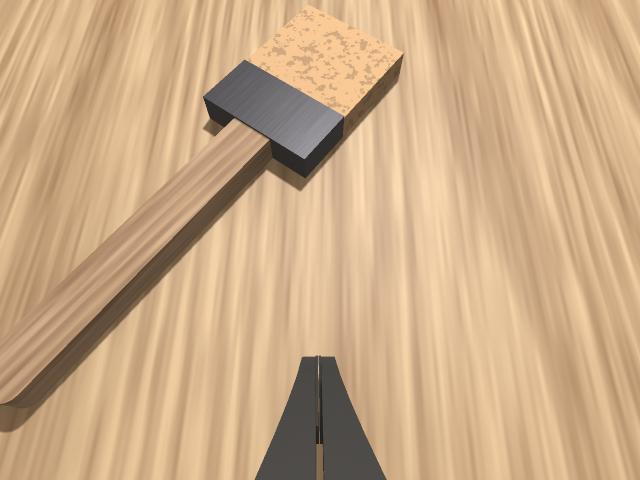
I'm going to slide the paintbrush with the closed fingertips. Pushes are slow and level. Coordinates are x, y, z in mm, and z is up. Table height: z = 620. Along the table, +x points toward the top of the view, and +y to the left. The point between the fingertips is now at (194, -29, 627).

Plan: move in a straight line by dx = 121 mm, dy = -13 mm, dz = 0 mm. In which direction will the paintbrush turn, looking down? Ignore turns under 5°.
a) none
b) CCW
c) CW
b

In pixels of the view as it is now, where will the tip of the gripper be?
(349, 78)

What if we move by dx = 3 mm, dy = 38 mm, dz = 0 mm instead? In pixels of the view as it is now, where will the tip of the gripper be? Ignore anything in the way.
(197, 354)

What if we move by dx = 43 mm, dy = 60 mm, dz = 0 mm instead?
(150, 242)

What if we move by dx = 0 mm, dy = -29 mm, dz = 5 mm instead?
(411, 361)
